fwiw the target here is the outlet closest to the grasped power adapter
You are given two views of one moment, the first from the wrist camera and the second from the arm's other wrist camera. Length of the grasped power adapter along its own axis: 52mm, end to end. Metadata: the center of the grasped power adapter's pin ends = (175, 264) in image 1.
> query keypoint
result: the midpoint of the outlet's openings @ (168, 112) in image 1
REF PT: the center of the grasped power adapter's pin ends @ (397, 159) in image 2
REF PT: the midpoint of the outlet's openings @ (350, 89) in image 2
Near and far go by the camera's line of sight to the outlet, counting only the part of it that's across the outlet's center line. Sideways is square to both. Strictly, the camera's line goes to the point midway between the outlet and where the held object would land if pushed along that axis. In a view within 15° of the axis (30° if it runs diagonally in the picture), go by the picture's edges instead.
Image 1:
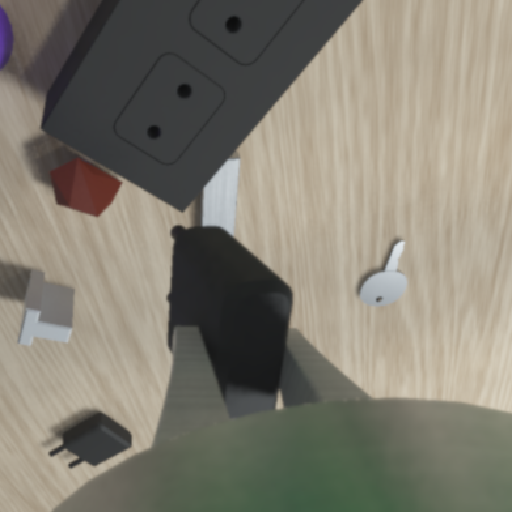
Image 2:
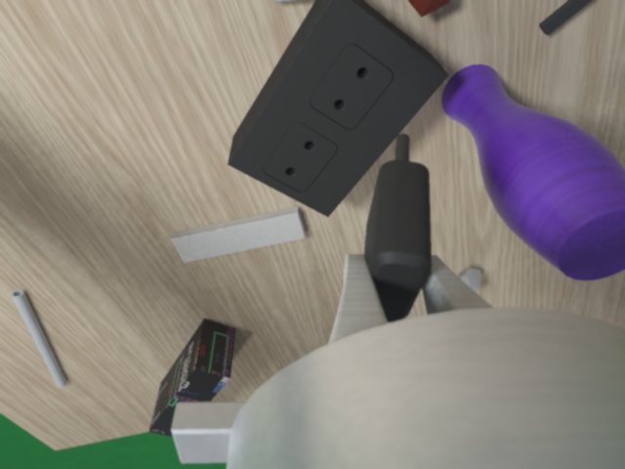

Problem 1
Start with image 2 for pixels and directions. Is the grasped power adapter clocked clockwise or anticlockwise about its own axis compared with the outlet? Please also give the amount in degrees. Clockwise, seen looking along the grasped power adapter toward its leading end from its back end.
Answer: 31° anticlockwise
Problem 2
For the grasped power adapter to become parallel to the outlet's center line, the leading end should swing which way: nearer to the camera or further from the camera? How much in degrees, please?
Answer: 9° further
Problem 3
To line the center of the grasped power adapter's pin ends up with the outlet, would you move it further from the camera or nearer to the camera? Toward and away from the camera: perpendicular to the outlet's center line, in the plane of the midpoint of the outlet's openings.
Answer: Further
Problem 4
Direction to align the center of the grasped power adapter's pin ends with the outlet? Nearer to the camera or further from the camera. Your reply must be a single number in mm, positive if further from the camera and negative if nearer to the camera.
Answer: 5.1
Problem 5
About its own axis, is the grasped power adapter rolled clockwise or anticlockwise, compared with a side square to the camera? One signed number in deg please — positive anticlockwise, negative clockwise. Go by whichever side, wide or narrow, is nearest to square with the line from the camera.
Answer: -10
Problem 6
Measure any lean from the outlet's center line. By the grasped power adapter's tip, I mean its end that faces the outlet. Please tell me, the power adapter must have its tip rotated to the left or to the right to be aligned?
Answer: To the left.
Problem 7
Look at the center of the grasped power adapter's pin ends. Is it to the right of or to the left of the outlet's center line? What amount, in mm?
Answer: 7.6 mm right
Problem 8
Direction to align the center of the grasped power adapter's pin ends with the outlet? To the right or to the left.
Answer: Left
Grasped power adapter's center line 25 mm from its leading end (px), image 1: (206, 304)
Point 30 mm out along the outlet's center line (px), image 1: (176, 148)
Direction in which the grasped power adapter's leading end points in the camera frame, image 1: [-0.22, -0.43, 0.88]
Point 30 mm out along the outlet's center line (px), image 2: (359, 114)
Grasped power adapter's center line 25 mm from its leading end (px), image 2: (394, 216)
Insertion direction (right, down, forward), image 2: [-0.05, -0.63, 0.78]
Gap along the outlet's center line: 84.5 mm
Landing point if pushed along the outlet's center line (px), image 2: (362, 73)
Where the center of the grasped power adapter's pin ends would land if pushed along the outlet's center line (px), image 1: (154, 131)
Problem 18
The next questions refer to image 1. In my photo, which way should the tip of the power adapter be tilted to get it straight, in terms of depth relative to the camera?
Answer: Toward the camera
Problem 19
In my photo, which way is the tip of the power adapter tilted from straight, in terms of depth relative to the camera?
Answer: Away from the camera
